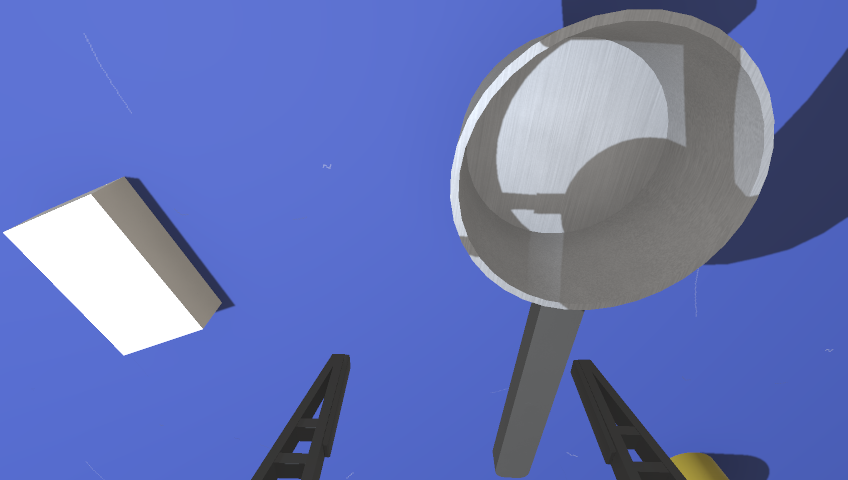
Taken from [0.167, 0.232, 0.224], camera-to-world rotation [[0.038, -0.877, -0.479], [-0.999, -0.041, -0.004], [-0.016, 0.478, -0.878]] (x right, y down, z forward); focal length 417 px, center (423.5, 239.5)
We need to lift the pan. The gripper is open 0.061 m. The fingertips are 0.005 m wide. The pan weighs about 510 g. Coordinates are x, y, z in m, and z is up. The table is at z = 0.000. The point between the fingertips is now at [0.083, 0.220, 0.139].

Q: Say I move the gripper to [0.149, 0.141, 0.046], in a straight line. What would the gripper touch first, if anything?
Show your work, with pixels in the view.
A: Path of the gripper's tip: [460, 363] to [659, 74]
Height above the table: 0.139 m to 0.046 m
After 0.125 m, a finger hits the pan at [756, 93].
Answer: The pan

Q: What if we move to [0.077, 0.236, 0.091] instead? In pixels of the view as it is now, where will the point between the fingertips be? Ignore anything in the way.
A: [409, 279]

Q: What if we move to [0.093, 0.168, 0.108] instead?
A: [615, 278]

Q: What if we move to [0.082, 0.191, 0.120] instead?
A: [549, 325]

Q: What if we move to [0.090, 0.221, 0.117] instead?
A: [455, 294]

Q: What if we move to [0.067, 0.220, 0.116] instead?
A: [452, 347]

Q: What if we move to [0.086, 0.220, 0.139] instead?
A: [461, 355]
